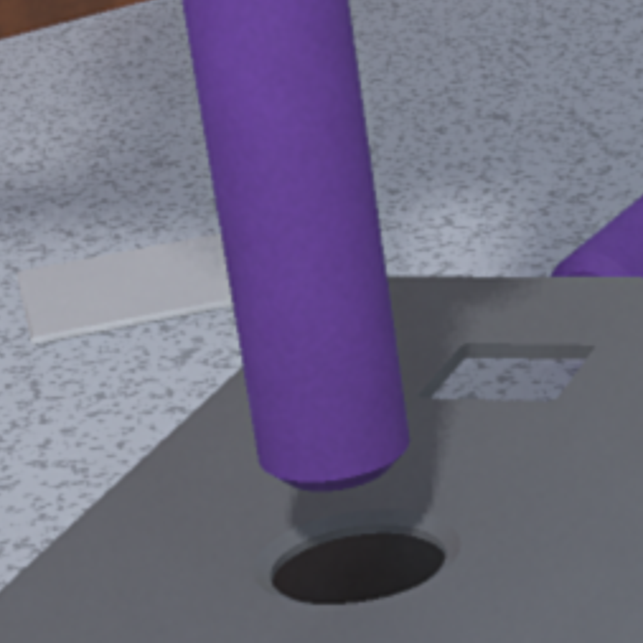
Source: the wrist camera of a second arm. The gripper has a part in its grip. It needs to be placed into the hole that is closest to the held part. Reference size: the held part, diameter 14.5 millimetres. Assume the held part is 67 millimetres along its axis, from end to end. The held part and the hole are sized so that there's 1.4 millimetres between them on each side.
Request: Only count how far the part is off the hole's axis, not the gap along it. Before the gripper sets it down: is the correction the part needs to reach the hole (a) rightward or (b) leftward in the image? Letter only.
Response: a
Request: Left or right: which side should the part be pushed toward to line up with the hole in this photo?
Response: right
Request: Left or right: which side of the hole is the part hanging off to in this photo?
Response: left
